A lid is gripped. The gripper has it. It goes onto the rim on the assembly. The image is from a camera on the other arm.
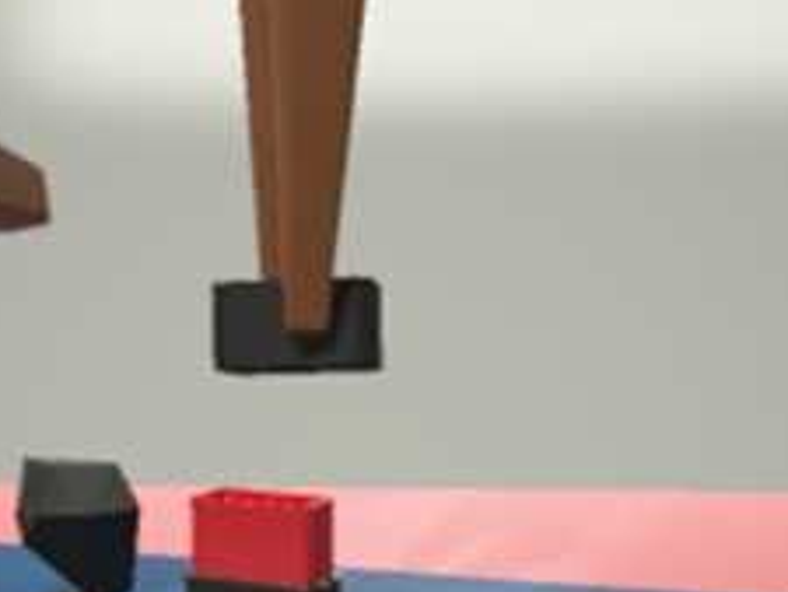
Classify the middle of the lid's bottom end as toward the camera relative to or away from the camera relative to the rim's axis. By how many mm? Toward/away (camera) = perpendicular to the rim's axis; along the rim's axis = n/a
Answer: Can't tell exactly from this view: somewhere between 13 mm toward and 9 mm away. A closer look or another angle would help.
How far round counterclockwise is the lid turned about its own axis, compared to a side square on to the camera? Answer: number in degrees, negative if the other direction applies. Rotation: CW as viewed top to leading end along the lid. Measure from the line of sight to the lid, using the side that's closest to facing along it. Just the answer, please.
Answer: -13
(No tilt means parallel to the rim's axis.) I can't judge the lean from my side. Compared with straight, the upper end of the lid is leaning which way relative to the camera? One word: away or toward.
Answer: away
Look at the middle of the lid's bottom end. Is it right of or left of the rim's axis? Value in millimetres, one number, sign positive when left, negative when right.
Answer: -10
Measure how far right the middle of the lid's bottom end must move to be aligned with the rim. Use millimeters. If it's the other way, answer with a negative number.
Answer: -10
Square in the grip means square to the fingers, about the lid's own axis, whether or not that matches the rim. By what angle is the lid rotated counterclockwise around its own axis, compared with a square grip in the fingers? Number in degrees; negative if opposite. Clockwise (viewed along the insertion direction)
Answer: -23
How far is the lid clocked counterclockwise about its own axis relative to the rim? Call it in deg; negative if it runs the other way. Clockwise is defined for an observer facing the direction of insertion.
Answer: 14
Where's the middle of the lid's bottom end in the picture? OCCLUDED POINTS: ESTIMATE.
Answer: (299, 371)
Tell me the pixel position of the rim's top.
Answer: (262, 496)
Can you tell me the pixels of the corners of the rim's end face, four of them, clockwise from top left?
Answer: (185, 496), (220, 486), (338, 496), (308, 507)
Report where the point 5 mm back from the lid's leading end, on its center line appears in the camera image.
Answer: (298, 351)
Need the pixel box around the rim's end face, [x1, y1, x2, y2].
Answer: [185, 486, 338, 507]
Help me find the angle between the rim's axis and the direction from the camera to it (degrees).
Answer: 80°
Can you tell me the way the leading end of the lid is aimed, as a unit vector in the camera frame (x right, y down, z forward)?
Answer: [0.01, 1.00, 0.06]
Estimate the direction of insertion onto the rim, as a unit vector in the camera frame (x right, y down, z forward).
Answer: [-0.01, 0.98, 0.20]
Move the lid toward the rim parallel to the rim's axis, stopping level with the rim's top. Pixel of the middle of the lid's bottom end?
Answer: (299, 495)
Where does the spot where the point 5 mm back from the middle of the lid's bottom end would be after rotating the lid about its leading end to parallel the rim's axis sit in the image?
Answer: (299, 351)
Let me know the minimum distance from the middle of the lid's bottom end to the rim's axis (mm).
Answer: 10 mm
